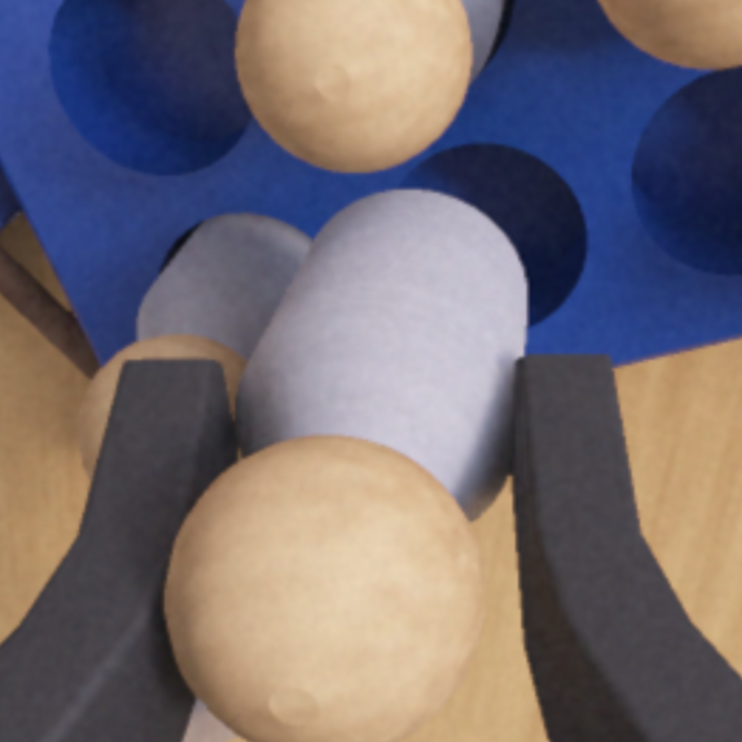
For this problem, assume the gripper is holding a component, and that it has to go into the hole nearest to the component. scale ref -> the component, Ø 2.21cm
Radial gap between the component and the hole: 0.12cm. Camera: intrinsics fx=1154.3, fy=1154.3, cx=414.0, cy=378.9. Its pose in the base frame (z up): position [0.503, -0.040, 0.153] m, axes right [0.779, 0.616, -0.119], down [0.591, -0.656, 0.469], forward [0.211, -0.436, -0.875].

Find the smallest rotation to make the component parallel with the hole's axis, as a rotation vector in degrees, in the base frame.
[0, 0, 0]
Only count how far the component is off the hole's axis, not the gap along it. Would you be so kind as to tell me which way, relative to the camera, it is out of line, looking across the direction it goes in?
Toward the camera
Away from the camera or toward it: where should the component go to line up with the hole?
Away from it
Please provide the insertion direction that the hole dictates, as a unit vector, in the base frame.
[0.00, 0.00, -1.00]
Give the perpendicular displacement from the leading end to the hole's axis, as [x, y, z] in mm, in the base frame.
[6.9, -0.5, 0.0]
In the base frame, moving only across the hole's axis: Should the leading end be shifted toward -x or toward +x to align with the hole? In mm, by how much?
+x, 6.9 mm
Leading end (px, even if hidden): (413, 296)
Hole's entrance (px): (483, 243)
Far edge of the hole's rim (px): (461, 333)
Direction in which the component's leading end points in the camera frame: [0.12, -0.47, 0.88]
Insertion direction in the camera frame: [0.12, -0.47, 0.88]
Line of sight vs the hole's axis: 21.7°
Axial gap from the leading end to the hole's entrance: 26.6 mm
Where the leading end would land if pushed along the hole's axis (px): (440, 204)
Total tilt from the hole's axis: 0.1°
